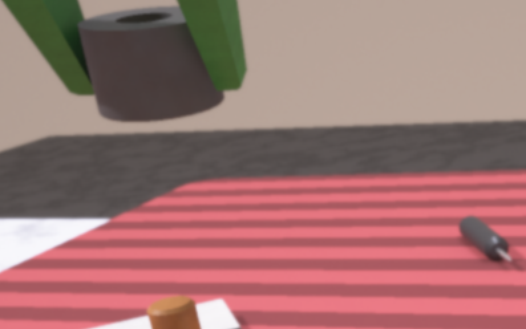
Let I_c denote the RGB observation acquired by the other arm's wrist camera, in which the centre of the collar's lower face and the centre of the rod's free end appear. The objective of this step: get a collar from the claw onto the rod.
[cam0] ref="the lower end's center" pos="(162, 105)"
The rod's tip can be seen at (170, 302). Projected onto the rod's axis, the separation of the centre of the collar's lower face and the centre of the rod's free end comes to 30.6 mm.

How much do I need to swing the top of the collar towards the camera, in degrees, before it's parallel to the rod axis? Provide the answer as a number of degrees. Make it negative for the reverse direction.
-6
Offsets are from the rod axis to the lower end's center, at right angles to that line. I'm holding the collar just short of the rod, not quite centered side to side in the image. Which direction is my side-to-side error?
Rightward.
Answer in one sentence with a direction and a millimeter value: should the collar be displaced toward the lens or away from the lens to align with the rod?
It should be displaced 12 mm toward the lens.
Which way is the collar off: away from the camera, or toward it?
away
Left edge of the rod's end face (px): (150, 307)
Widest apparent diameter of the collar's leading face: 126 px
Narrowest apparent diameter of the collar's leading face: 28 px
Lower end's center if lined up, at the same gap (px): (124, 122)
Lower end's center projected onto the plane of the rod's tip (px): (202, 275)
